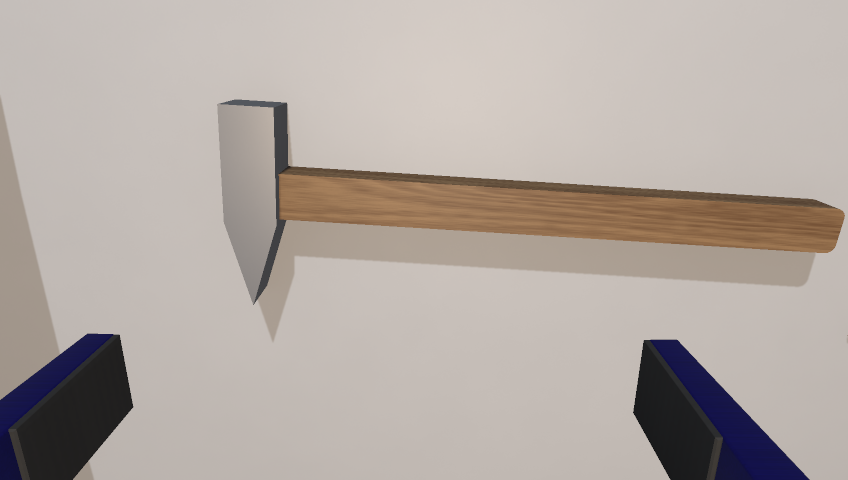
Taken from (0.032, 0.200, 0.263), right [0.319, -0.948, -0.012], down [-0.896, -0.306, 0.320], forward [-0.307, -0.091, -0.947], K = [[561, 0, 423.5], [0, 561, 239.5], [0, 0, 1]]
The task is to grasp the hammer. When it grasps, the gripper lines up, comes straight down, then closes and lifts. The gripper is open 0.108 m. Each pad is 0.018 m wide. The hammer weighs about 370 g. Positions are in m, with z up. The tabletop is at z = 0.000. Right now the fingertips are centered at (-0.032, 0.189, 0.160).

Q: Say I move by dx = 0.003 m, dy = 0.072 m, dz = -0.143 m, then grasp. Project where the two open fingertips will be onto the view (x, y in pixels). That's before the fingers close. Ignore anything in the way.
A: (133, 143) and (378, 145)

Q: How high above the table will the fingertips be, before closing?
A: 0.017 m

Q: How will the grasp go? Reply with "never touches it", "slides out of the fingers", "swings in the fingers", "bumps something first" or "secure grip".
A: secure grip
